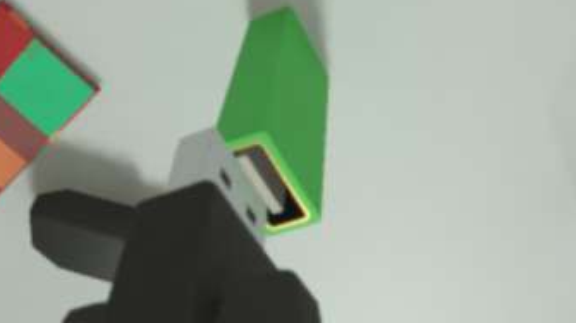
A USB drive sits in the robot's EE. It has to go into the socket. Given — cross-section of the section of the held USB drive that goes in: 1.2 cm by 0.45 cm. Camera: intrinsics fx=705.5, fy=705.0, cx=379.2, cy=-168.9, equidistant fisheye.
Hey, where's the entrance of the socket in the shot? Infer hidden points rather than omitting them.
(265, 187)

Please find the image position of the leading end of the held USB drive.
(224, 172)

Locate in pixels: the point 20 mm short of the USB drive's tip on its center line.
(205, 301)

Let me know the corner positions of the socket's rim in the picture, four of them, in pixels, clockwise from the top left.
(221, 154), (260, 142), (308, 217), (271, 228)

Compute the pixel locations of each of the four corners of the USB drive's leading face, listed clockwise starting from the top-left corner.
(178, 137), (214, 124), (268, 204), (233, 217)

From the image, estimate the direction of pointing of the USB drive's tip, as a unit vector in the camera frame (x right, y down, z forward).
[-0.10, -0.14, 0.98]

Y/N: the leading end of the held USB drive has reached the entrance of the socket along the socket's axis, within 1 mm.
no

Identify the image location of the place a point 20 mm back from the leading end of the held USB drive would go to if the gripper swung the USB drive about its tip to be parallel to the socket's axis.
(190, 306)

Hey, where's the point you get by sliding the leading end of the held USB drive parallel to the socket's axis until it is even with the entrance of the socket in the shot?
(233, 138)

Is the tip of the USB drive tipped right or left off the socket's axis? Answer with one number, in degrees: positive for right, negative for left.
-3

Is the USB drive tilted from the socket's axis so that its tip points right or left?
left

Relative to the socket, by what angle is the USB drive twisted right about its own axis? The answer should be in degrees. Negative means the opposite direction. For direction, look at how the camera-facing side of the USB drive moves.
0

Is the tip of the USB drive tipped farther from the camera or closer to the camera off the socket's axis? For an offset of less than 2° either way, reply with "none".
farther

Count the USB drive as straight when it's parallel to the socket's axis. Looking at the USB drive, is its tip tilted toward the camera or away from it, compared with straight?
away

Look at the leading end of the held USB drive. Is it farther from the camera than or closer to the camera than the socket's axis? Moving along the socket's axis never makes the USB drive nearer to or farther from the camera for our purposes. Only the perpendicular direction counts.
closer

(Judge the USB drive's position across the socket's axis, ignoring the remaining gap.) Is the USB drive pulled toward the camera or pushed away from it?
pulled

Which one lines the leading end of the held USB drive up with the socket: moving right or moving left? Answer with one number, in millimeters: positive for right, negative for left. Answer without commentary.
5
